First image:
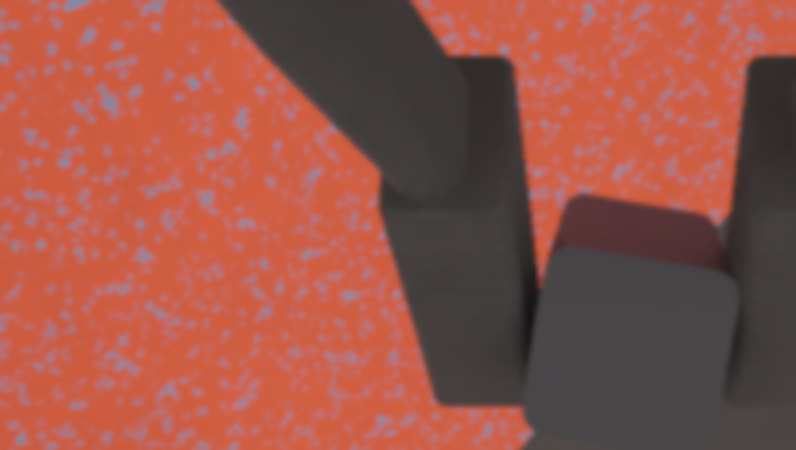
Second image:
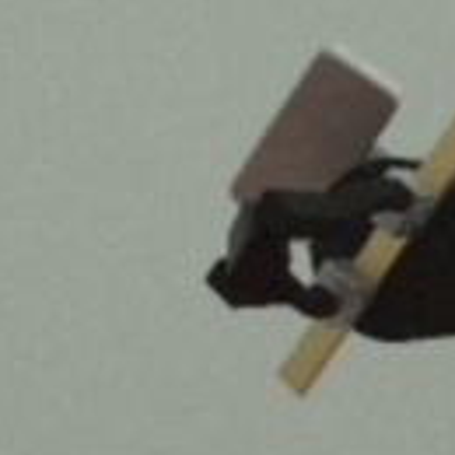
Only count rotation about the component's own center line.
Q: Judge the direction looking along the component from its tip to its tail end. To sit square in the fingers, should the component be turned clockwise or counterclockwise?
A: clockwise

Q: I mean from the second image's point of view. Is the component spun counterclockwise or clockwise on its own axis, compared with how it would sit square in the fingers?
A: counterclockwise
